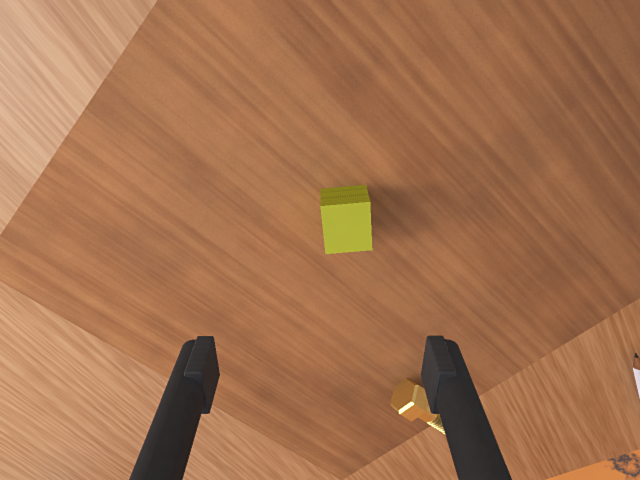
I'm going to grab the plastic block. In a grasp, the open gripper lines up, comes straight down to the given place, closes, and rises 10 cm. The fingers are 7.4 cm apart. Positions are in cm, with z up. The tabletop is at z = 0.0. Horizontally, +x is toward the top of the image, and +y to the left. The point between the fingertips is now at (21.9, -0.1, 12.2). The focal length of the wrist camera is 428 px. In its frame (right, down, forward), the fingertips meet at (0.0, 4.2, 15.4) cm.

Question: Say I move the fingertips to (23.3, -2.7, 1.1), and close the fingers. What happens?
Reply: It's held firmly, and lifts cleanly.

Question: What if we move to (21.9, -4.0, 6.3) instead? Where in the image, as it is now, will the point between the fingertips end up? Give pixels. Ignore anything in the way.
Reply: (402, 267)

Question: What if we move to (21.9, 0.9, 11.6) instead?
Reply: (294, 343)
